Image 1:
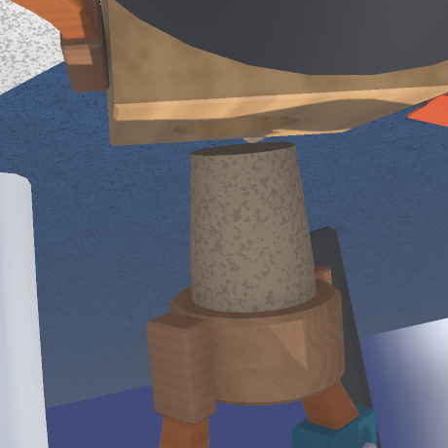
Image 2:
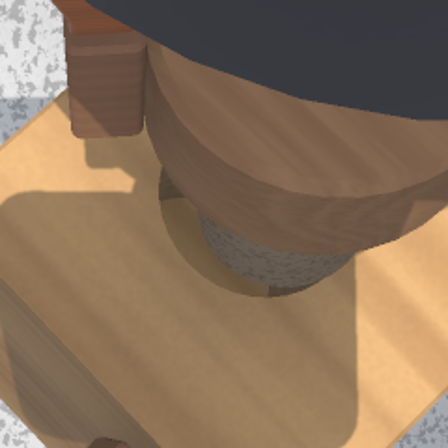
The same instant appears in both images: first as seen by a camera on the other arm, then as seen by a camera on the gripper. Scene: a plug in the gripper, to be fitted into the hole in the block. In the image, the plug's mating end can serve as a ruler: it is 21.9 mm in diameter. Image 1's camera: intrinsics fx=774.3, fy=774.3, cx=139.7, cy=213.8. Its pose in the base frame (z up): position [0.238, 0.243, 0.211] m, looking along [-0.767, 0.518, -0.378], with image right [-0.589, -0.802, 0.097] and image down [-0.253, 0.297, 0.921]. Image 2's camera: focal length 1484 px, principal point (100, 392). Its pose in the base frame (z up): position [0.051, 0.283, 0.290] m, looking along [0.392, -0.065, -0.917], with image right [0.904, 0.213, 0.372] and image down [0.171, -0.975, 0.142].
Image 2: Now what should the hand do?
Swing the plug's rear end 9 degrees right and 6 degrees down in the image, pivoting on its tip. Shift the plug 1.3 mm left and 2.2 mm up in the image. Then slide it straight in.
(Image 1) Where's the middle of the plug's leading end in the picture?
(242, 148)
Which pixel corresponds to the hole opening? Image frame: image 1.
(235, 126)
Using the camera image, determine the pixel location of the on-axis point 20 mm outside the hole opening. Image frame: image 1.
(242, 238)
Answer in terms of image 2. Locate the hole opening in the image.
(261, 195)
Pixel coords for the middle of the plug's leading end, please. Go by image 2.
(283, 205)
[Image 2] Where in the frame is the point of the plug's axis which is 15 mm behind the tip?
(299, 147)
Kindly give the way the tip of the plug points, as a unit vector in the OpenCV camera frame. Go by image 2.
[0.01, 0.25, 0.97]
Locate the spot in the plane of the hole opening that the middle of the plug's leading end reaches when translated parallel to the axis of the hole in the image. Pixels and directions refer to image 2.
(272, 215)
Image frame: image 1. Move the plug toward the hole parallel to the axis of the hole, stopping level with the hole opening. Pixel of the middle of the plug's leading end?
(241, 124)
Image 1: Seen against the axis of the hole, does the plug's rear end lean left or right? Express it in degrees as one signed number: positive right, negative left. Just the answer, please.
+1
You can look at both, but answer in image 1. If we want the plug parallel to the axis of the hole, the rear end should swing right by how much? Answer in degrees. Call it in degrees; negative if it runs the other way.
-1
